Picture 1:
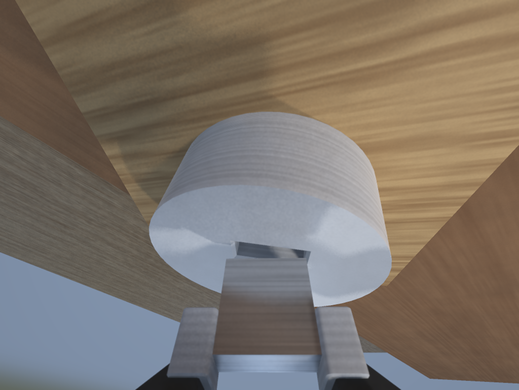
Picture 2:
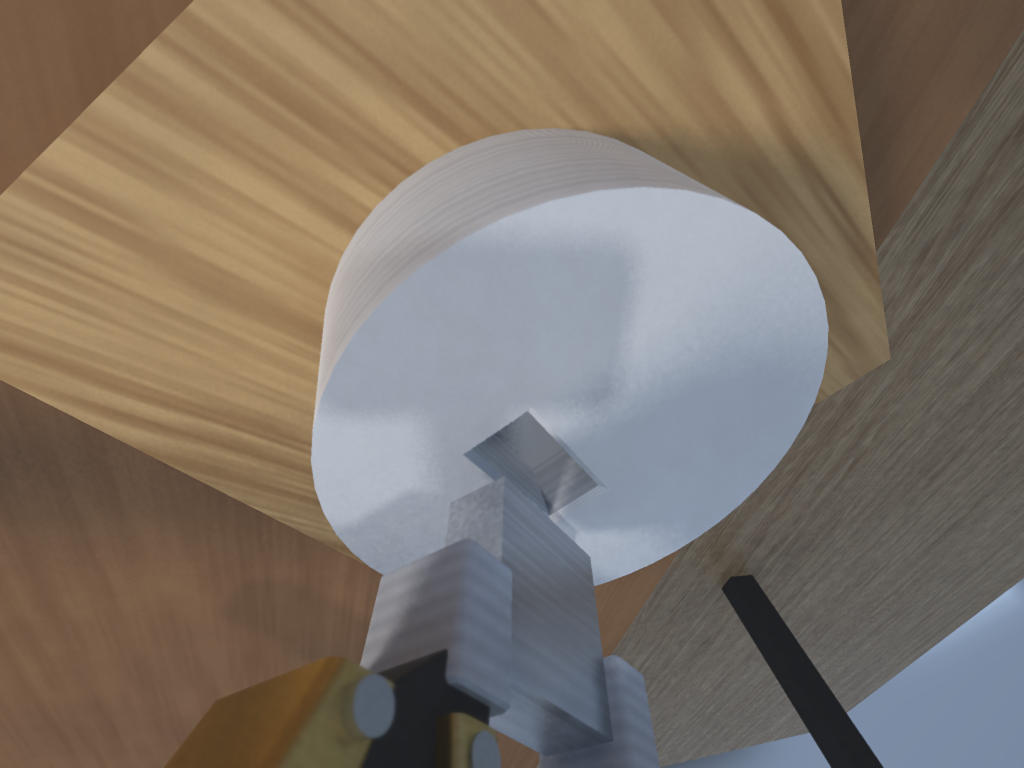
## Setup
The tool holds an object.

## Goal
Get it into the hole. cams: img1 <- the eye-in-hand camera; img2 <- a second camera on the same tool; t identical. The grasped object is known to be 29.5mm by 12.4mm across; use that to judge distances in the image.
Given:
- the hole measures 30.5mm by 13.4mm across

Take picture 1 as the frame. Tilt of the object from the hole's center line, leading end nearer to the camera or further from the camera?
Further
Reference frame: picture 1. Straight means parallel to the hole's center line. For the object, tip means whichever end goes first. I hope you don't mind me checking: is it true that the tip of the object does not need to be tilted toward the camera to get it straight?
No
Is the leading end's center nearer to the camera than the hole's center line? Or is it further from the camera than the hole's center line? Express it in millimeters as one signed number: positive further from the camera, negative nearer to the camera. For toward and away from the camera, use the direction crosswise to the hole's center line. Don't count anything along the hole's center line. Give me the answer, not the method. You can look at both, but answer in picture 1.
-7.6
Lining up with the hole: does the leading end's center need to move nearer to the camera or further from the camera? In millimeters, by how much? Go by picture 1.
Further, 7.6 mm
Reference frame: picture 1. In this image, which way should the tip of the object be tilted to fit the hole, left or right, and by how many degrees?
Right, 8 degrees
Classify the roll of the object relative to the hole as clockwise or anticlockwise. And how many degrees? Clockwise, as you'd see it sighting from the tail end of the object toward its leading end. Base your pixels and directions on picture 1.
Anticlockwise, 2 degrees
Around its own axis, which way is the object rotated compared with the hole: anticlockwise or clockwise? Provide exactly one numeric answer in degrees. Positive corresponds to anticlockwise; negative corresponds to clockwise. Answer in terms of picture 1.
+2
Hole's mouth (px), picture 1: [269, 255]
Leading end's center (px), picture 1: [266, 268]
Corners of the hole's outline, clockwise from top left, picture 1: [233, 242], [307, 252], [303, 267], [236, 257]
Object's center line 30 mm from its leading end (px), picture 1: [267, 354]
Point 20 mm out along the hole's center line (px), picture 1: [262, 302]
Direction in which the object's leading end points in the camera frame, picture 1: [0.01, -0.60, 0.80]
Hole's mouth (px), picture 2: [541, 473]
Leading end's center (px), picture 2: [523, 530]
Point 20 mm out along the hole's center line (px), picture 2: [573, 555]
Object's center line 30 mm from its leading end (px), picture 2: [525, 699]
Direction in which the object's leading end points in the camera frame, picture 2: [0.01, -0.60, 0.80]
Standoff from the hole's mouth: 9.8 mm
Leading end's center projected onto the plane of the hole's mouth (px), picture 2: [512, 492]
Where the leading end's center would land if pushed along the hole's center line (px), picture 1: [269, 246]
